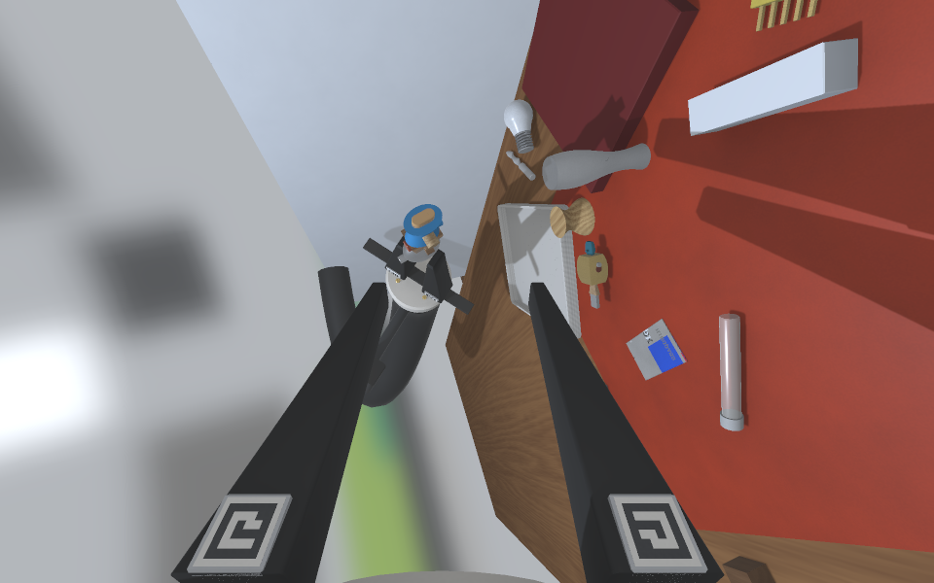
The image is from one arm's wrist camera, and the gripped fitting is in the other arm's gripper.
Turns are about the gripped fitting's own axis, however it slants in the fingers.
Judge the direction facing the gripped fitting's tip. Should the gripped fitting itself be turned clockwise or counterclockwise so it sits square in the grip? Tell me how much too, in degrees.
26° counterclockwise

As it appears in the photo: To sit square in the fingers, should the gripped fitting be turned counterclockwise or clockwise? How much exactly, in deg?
26° counterclockwise

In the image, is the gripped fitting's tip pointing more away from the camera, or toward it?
Toward

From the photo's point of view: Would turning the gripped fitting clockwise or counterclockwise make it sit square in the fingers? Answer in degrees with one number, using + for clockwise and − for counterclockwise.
-26

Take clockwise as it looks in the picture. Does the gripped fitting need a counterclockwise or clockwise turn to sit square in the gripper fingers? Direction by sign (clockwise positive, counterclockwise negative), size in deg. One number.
-26
